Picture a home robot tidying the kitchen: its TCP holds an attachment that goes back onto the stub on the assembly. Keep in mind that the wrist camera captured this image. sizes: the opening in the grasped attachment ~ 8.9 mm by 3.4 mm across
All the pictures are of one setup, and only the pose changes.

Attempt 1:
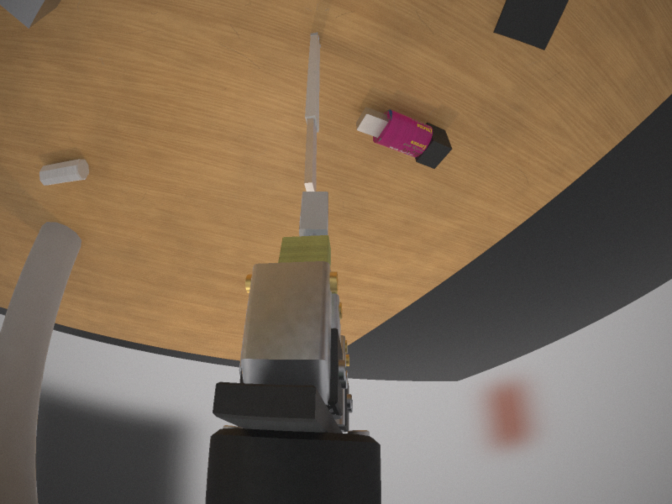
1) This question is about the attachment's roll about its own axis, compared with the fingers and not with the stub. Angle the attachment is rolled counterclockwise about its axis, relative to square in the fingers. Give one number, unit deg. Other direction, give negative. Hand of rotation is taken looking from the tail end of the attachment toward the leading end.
-5.5
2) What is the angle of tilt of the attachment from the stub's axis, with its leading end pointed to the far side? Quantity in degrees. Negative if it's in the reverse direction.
2.3
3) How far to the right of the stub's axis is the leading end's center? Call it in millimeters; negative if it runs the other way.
2.3
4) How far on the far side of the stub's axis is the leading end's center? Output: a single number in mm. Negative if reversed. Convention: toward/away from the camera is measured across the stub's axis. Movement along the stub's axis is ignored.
-1.9
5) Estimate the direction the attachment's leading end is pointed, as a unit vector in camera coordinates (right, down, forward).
[0.01, -0.82, 0.58]
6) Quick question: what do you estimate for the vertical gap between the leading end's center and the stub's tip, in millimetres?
9.2 mm

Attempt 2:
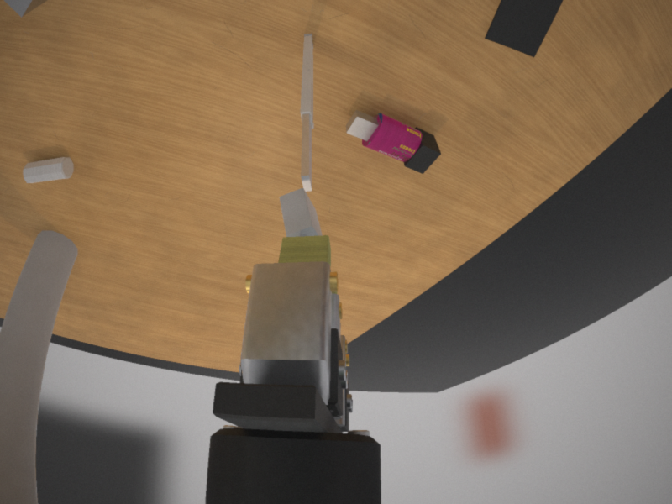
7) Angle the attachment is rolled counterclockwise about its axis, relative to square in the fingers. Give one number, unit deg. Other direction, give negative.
12.1
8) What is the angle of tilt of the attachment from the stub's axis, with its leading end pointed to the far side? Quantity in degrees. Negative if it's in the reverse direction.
-1.3
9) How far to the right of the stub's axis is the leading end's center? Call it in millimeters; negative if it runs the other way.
-3.1
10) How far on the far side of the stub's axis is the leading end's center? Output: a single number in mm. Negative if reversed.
0.9
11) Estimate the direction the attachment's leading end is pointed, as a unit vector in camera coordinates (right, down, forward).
[-0.23, -0.82, 0.52]
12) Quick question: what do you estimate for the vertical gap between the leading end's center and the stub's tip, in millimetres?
9.7 mm

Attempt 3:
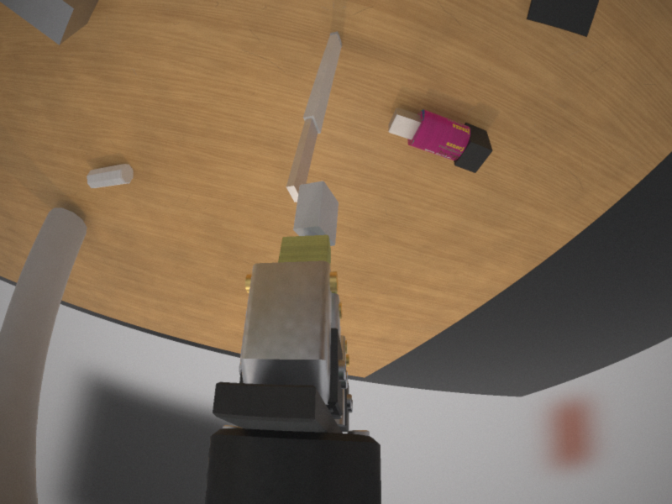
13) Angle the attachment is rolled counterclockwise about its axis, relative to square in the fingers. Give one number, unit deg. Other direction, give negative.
15.5
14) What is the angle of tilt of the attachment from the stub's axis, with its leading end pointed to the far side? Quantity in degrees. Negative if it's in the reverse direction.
-9.1
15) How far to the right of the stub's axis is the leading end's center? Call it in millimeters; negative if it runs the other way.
9.1
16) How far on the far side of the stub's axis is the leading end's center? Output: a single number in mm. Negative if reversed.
-4.8
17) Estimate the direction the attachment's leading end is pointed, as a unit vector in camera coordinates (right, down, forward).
[0.07, -0.91, 0.40]
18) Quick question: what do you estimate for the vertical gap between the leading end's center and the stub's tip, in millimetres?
1.5 mm

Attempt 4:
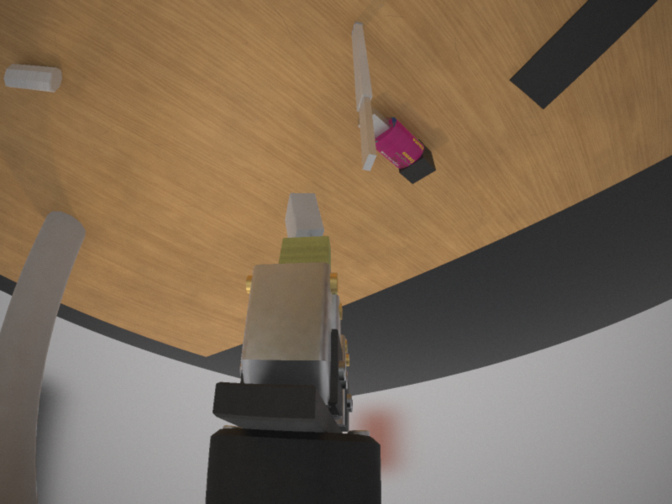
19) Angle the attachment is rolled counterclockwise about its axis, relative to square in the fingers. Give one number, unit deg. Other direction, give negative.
-18.3
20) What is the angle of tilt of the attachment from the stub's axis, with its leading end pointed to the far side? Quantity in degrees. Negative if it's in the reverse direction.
2.6
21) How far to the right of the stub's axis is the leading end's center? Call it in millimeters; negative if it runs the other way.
-26.7
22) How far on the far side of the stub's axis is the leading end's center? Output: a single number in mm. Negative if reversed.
7.5
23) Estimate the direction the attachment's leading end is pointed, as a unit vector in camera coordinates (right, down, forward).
[-0.22, -0.79, 0.57]
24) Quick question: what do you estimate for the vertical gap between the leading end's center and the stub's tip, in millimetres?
17.3 mm

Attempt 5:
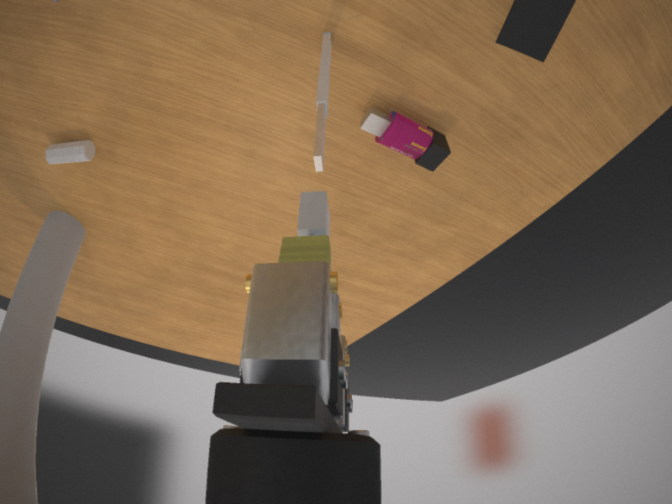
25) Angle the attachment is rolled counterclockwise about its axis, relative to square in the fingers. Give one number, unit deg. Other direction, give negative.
0.0
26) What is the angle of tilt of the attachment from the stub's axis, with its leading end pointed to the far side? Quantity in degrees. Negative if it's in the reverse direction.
0.0
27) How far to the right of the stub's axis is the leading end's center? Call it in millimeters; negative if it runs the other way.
0.0
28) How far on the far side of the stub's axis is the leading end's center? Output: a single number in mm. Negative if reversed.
0.0
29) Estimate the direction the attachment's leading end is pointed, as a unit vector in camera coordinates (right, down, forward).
[0.01, -0.82, 0.58]
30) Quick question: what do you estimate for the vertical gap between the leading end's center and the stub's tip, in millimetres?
23.6 mm

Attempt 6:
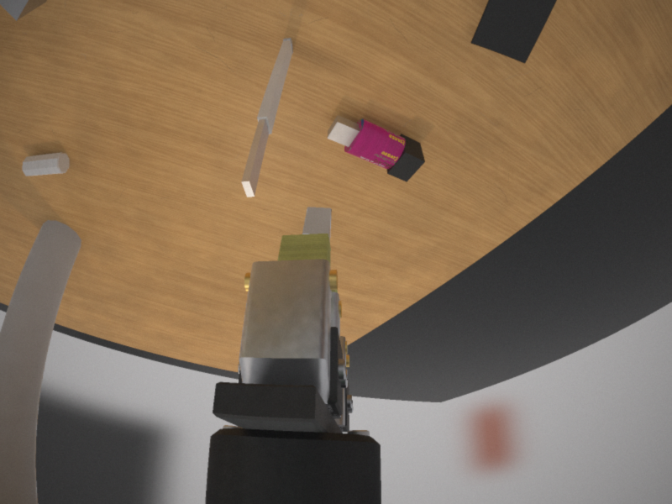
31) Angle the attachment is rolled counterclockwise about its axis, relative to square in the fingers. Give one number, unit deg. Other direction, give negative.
-6.9
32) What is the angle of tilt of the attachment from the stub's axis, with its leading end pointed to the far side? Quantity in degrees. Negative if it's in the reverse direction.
15.6
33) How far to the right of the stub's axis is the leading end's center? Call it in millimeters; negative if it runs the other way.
29.6
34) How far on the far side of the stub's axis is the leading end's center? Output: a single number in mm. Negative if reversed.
5.8
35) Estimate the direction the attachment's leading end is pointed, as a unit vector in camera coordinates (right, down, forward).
[0.03, -0.62, 0.78]
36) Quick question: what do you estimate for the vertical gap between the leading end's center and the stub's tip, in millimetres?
7.7 mm

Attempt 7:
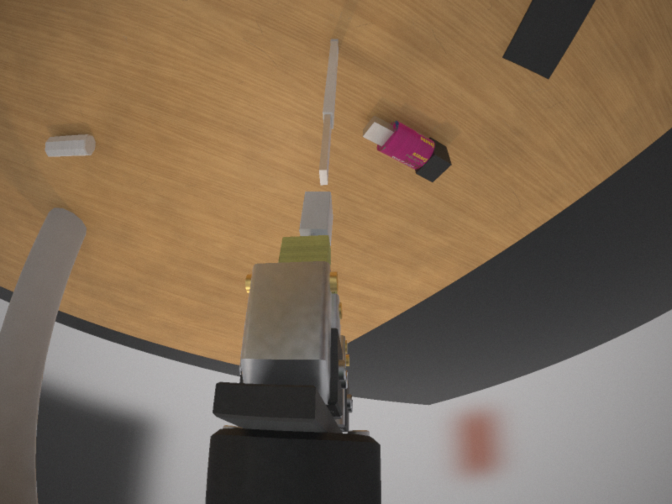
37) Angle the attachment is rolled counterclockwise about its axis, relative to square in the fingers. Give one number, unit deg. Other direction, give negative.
-1.6
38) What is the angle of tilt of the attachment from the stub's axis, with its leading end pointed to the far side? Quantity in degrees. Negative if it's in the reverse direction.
-0.2
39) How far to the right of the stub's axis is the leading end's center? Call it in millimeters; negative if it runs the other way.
-0.7
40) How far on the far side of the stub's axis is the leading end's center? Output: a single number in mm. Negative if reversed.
-4.5
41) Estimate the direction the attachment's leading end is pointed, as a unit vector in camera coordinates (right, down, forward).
[0.06, -0.82, 0.57]
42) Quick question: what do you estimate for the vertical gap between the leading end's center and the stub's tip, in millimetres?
19.8 mm
